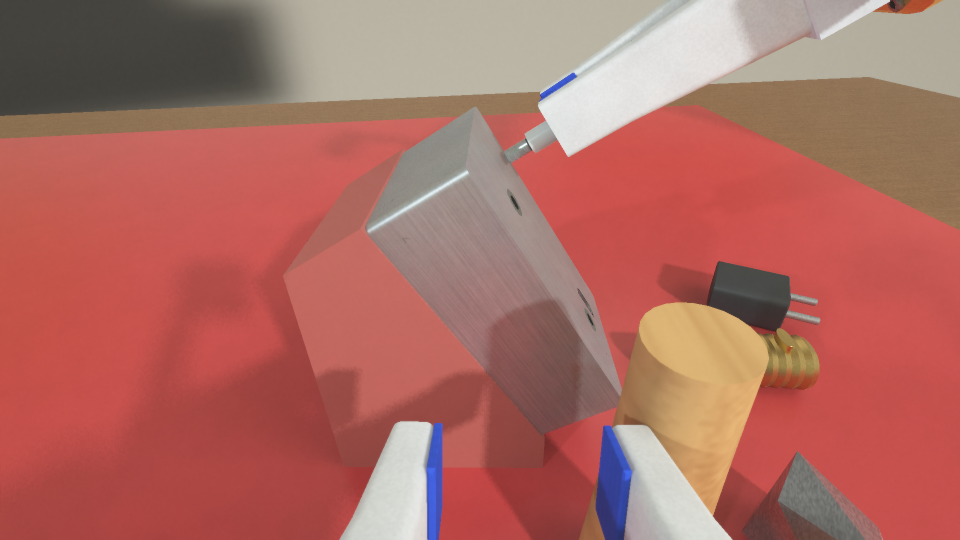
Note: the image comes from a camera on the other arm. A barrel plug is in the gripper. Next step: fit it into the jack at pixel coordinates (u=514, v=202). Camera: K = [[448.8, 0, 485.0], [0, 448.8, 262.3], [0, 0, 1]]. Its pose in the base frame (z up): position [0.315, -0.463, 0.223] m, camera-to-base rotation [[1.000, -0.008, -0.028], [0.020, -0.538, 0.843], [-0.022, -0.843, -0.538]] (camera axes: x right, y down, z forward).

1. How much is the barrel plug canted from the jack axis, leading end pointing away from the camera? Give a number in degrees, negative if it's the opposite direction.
+2

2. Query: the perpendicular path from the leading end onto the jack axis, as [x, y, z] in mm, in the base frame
[3.8, -25.7, -6.4]

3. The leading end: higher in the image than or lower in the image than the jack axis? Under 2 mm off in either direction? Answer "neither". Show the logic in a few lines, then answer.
Leading end at (506, 158), jack at (514, 202)
Gap along the axis ≈ 1.6 mm
Pushed straight in, it lands at (502, 160)
Its miss has a component of 42.5 px up in the image
Scale that way ≈ 2.69 px/mm
Offset = 42.5 / 2.69 = 15.8 mm
Answer: Higher

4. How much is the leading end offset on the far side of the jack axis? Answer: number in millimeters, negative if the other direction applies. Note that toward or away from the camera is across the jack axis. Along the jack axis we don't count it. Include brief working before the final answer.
Leading end at (506, 158), jack at (514, 202)
Gap along the axis ≈ 1.6 mm
Pushed straight in, it lands at (502, 160)
Its miss has a component of 10.1 px away from the camera
Scale that way ≈ 0.47 px/mm
Offset = 10.1 / 0.47 = 21.5 mm
Answer: +21.5

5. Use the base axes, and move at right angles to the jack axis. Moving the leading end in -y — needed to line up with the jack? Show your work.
Move down in the image ≈ 15.8 mm, along [0.48, -0.34, -0.81]
Move away from the camera ≈ -21.6 mm, along [0.17, 0.94, -0.29]
y: 15.8 × -0.34 + -21.6 × 0.94 = -25.7 mm
Answer: Yes

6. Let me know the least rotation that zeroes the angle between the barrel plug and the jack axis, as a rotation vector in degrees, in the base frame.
[-1, 1, 1]
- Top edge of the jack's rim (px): (510, 195)
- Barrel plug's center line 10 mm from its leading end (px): (528, 144)
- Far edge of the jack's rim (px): (515, 201)
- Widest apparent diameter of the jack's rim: 16 px
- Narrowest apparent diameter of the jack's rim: 3 px
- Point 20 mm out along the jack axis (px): (565, 174)
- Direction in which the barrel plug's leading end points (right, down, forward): [-0.83, 0.44, 0.33]
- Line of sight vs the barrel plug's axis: 79°
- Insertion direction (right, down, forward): [-0.85, 0.44, 0.30]
